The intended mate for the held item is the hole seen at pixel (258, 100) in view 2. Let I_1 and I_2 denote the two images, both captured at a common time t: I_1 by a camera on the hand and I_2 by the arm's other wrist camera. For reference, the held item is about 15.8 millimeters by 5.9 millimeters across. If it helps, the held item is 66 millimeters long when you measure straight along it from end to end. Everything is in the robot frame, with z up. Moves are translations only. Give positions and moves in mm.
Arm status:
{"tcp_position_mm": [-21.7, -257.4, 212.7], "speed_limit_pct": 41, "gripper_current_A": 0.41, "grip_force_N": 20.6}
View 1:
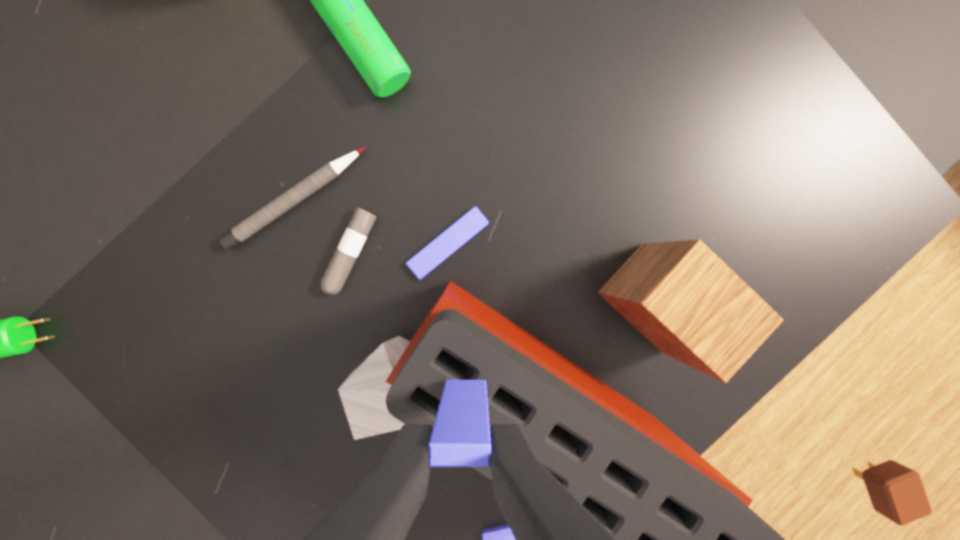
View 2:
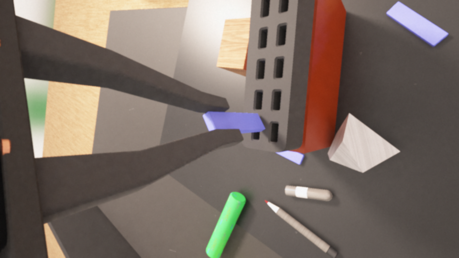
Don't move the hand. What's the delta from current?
[0.0, 0.0, 0.0]
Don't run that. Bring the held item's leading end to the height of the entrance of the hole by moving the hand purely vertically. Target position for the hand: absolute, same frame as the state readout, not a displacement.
[-21.7, -257.4, 211.2]
